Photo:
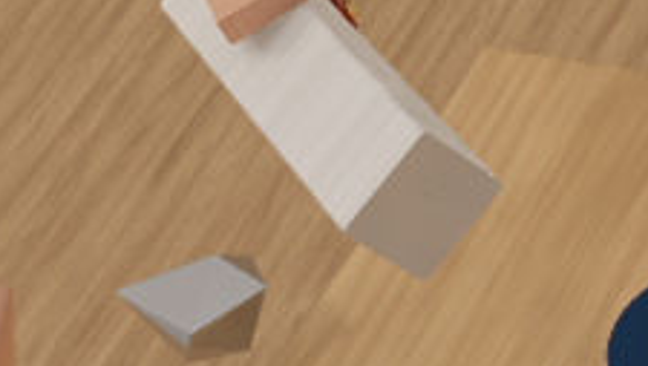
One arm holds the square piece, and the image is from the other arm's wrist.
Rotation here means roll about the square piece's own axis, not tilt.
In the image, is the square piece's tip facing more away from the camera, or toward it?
Toward
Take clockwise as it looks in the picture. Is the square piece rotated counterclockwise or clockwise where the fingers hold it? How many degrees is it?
17.4 degrees counterclockwise
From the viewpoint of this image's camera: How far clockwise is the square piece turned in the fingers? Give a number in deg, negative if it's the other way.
-17.4
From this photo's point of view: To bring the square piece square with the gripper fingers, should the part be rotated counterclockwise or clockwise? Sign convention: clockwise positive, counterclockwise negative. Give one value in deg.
+17.4
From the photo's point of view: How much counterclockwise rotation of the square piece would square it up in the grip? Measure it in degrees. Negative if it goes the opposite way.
-17.4
